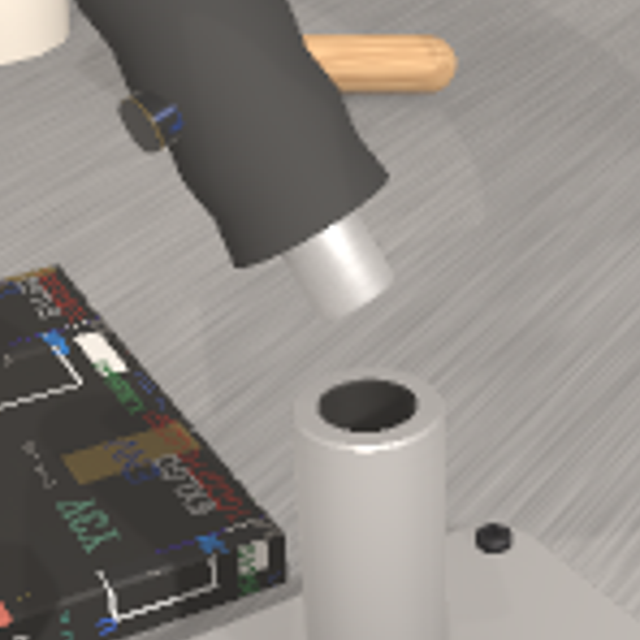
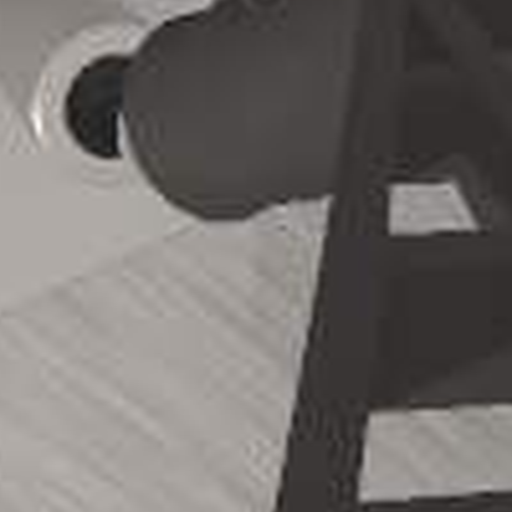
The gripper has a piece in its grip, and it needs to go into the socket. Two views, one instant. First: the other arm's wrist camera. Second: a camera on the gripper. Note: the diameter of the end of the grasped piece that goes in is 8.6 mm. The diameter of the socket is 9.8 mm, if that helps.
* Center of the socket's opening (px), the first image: (367, 405)
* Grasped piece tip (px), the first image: (357, 298)
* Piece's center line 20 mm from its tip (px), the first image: (254, 125)
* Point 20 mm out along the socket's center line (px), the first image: (360, 230)
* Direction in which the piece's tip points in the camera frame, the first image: [0.49, 0.84, 0.22]
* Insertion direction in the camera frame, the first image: [0.02, 0.89, 0.46]
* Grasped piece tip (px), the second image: (157, 137)
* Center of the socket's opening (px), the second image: (117, 106)
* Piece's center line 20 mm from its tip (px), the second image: (293, 86)
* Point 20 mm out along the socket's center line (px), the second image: (180, 169)
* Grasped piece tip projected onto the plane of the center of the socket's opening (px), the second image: (120, 100)
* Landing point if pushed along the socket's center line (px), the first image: (362, 404)
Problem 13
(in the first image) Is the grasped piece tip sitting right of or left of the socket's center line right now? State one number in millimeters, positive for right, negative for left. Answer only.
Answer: -0.5
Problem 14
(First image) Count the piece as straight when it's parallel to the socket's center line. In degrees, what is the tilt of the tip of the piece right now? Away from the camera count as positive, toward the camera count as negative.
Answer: -14°
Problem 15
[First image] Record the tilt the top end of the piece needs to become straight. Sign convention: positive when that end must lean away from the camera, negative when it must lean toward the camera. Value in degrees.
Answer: -14°
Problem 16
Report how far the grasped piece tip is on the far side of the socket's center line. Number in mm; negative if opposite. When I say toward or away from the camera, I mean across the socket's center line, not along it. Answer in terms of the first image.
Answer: 0.1
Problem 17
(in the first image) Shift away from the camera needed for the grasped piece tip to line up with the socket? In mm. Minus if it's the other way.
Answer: -0.1
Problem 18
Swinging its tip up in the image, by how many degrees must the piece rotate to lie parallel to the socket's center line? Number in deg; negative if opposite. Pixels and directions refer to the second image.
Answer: 25
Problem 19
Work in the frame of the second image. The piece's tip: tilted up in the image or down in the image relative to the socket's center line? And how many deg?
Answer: 25° down
